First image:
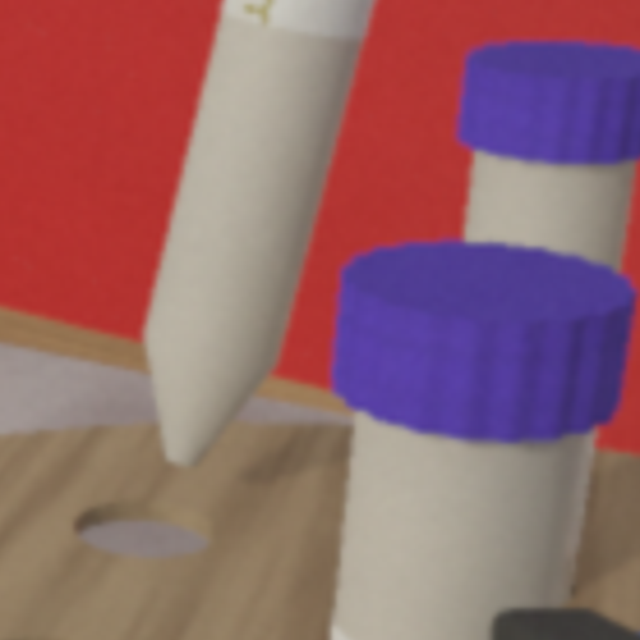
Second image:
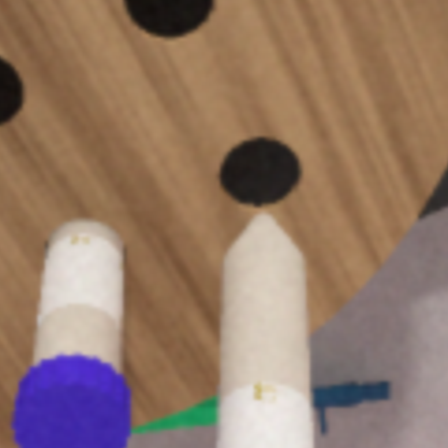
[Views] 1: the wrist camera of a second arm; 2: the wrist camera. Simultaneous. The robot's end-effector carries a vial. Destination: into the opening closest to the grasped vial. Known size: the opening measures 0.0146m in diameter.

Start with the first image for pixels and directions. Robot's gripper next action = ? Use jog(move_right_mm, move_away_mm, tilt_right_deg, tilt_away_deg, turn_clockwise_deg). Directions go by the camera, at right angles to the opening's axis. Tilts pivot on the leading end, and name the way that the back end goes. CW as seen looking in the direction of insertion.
jog(-3.4, -4.6, -10, -6, 0)
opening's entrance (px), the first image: (144, 528)
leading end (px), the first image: (182, 460)
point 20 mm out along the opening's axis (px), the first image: (156, 347)
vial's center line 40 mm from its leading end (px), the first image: (278, 82)
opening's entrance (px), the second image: (260, 175)
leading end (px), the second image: (263, 220)
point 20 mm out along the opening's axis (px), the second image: (270, 230)
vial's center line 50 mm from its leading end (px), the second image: (265, 437)
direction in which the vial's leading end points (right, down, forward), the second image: [0.01, -0.71, 0.70]
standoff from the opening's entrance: 6.1 mm
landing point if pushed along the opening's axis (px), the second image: (260, 204)
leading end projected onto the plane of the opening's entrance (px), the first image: (178, 513)
